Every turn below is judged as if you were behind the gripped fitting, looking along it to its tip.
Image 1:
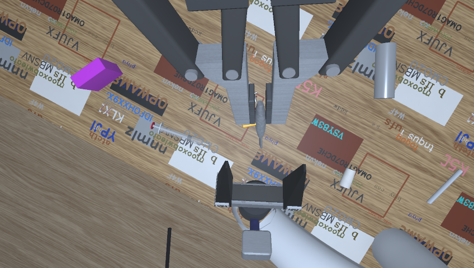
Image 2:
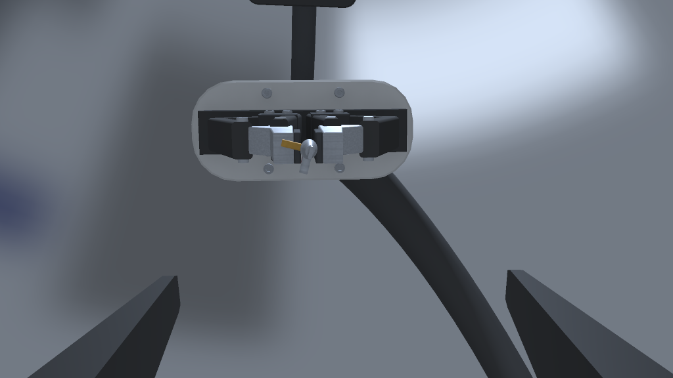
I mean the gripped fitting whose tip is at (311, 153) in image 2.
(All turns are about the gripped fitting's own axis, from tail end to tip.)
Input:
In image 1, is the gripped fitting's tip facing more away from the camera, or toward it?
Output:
away
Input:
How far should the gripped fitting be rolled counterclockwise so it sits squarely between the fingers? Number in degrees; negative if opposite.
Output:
-14
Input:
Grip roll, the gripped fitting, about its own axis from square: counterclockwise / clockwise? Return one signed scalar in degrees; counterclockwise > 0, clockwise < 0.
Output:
14
